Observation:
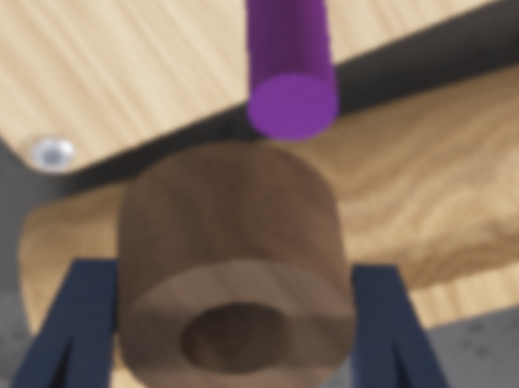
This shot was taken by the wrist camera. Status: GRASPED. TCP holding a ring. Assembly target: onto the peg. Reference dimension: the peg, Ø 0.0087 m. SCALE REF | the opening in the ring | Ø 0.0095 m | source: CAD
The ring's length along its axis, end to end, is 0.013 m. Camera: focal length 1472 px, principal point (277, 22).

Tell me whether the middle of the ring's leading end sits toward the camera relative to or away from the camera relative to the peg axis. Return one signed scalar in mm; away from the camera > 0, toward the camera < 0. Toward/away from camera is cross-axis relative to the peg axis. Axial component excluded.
-1.9
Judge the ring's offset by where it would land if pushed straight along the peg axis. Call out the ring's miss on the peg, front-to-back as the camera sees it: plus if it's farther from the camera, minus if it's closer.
-1.9 mm
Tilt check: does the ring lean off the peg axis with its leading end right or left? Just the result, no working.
left
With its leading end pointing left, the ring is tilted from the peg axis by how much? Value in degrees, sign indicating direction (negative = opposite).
3
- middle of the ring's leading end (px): (227, 218)
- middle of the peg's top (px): (292, 107)
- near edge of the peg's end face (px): (291, 73)
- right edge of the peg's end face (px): (337, 105)
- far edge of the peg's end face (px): (293, 140)
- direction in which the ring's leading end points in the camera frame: [-0.09, -0.64, 0.76]
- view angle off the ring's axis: 48°
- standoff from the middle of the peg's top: 16.0 mm
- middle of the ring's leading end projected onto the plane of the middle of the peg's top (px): (225, 95)
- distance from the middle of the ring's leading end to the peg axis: 6.7 mm
